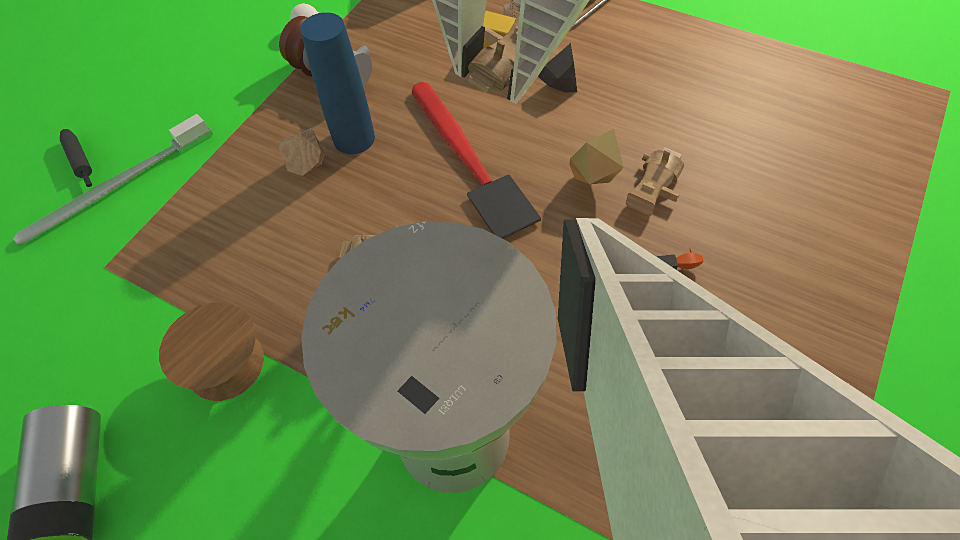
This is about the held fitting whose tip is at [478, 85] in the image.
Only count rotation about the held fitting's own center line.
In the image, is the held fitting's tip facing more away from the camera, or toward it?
toward
